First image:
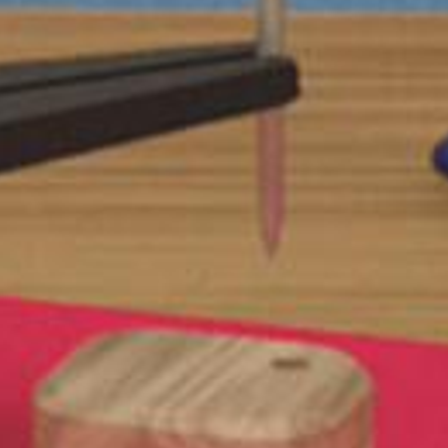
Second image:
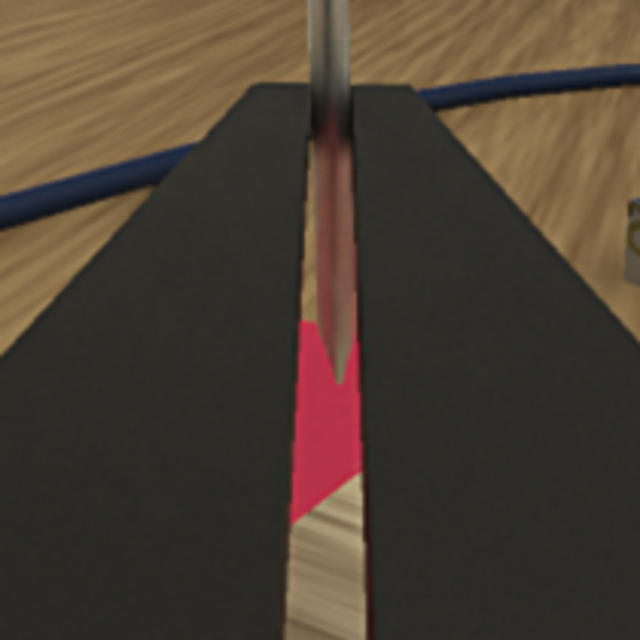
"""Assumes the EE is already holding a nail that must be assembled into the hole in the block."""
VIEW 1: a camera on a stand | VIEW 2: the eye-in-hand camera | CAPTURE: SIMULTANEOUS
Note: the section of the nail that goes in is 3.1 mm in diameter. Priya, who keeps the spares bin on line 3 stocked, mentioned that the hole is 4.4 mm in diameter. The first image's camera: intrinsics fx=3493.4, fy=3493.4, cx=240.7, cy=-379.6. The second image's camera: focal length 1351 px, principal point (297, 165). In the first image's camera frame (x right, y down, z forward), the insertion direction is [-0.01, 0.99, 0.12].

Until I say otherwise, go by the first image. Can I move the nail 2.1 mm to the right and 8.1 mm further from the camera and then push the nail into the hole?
No. That move goes the wrong way. Tilt the nail's top 2.1° nearer to the camera, pivoting on its tip. Move the nail 2.1 mm to the right and 8.1 mm nearer to the camera. Then push it straight in.
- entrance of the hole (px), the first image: (289, 364)
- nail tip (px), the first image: (271, 259)
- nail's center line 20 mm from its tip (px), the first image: (270, 89)
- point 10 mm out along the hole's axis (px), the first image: (289, 278)
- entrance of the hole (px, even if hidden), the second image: (440, 493)
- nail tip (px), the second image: (339, 382)
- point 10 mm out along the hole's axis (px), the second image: (444, 380)
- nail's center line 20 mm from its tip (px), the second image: (332, 140)
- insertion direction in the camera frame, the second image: [0.00, 0.97, 0.26]
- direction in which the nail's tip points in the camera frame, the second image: [0.03, 0.97, 0.26]
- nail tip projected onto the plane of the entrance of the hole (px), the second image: (337, 491)
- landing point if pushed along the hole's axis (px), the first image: (270, 340)

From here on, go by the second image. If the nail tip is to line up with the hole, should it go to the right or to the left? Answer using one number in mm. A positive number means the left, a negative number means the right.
-8.4

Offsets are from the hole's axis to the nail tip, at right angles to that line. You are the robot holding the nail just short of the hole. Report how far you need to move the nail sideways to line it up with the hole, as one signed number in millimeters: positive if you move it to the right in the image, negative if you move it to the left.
+8.4 mm

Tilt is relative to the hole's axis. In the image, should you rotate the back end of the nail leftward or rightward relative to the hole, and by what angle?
Rightward, 2.2°

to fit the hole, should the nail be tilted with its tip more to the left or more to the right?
left
